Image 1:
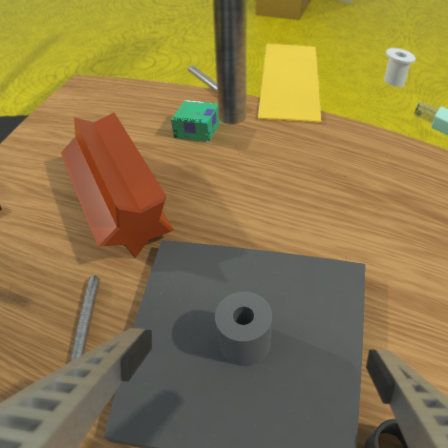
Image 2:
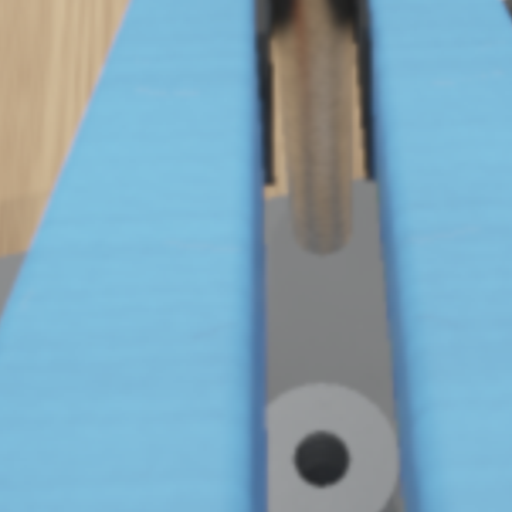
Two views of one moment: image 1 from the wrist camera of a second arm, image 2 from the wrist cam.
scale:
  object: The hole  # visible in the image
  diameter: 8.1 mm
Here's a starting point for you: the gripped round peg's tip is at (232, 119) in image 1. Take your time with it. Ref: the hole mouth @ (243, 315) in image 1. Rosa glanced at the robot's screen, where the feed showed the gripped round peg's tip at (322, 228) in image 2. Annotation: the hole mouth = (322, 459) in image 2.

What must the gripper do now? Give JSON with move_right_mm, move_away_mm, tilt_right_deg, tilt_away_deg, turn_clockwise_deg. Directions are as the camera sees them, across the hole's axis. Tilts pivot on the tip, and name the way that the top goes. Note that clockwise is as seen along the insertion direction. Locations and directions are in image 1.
{"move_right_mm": 0.3, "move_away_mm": 0.7, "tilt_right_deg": -1, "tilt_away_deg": 0, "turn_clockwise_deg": 0}
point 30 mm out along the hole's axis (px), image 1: (241, 269)
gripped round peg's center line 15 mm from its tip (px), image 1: (231, 60)
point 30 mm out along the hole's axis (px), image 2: (319, 399)
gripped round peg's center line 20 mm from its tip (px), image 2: (318, 140)
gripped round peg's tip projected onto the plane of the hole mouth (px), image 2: (327, 458)
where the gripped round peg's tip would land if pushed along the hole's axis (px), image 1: (242, 317)
